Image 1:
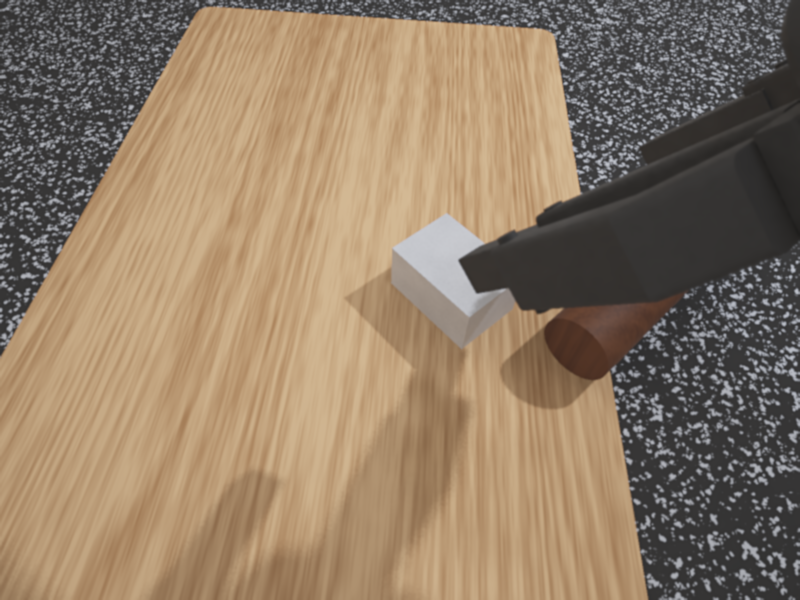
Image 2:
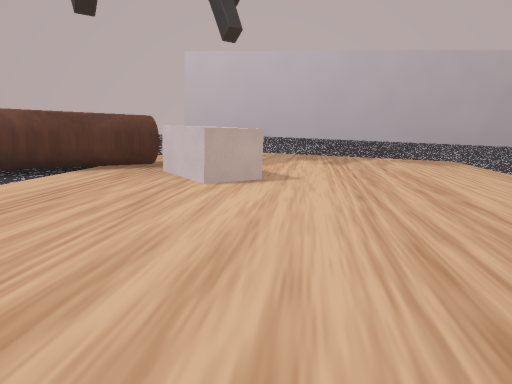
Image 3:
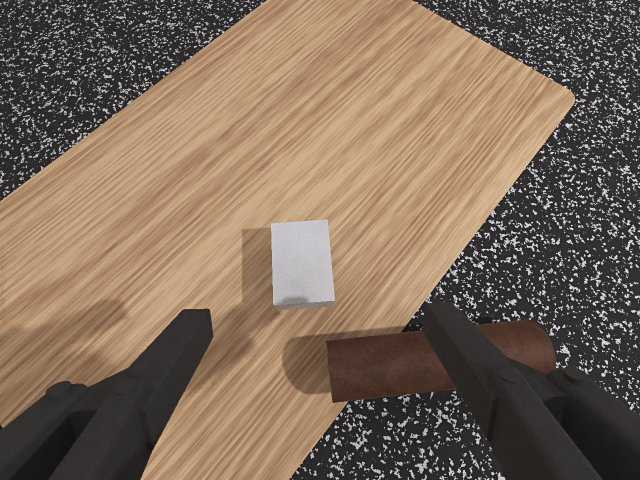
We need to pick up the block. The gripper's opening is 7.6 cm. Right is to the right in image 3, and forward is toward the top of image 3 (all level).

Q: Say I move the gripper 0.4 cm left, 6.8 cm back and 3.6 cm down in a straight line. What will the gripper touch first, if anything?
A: Nothing
